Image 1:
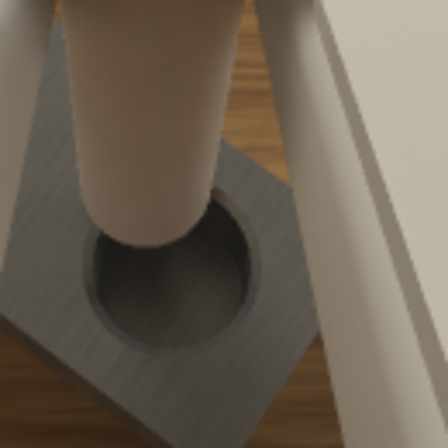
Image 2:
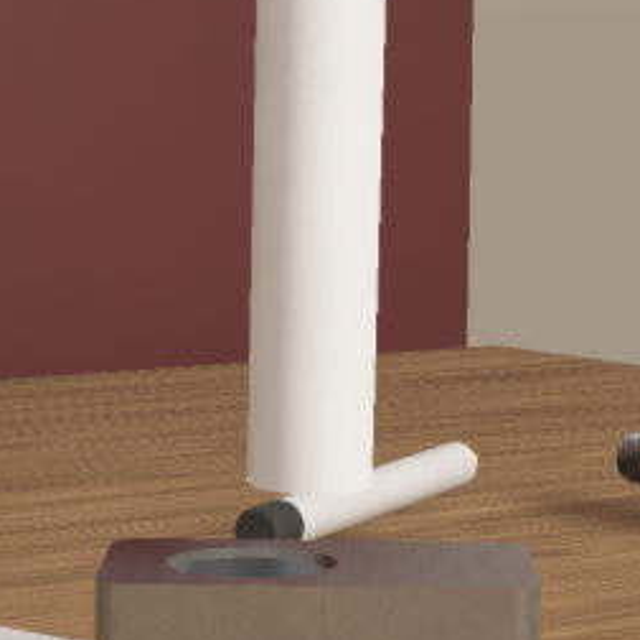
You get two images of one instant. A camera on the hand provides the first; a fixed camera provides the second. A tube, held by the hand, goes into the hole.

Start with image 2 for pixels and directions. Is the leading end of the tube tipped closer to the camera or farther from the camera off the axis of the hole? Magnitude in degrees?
2.5° farther
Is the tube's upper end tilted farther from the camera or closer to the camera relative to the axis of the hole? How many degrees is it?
2.5° closer
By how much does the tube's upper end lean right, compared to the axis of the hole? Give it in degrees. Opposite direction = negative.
+0.8
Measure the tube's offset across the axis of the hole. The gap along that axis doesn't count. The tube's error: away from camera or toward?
Toward the camera.
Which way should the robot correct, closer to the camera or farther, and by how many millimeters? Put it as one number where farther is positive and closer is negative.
+5 mm
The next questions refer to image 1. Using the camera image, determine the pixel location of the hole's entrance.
x=171, y=264
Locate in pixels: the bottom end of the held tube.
x=145, y=180
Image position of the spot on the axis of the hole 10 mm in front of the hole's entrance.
x=172, y=252
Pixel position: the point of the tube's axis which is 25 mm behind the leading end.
x=147, y=127
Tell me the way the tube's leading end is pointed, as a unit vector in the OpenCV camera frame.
[-0.01, 0.45, 0.89]
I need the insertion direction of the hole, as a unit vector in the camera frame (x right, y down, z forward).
[0.00, 0.41, 0.91]
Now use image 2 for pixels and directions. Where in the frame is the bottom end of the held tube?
x=309, y=482
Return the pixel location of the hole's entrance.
x=251, y=561
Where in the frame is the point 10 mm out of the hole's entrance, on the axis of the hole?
x=252, y=490
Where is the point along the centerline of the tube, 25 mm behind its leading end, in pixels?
x=313, y=300
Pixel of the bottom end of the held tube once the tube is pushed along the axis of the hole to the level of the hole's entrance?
x=308, y=569
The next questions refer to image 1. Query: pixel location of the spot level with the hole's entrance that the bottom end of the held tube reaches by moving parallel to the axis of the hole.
x=146, y=198
